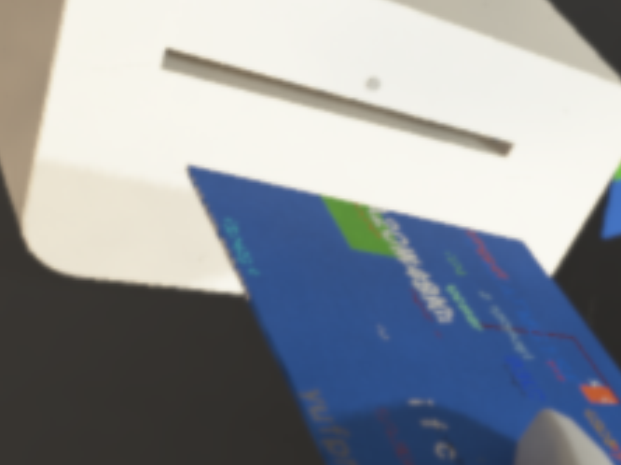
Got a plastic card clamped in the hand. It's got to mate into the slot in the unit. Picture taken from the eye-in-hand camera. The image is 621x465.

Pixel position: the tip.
(377, 208)
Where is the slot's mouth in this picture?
(361, 111)
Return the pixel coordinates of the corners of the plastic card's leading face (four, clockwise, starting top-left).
(197, 165), (516, 237), (513, 242), (195, 171)
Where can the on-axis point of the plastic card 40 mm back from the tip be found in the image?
(506, 413)
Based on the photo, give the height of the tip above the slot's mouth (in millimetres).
14.4 mm
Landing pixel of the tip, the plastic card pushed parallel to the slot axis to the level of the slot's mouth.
(340, 149)
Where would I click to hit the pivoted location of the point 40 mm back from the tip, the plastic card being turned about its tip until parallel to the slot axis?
(506, 413)
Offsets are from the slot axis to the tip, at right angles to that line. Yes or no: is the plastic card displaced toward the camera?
No
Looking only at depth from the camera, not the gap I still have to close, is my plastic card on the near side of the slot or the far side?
It's on the far side.
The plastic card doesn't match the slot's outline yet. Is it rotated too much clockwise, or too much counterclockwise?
It's rotated too much clockwise.
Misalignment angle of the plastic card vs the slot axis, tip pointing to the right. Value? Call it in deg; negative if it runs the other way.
0
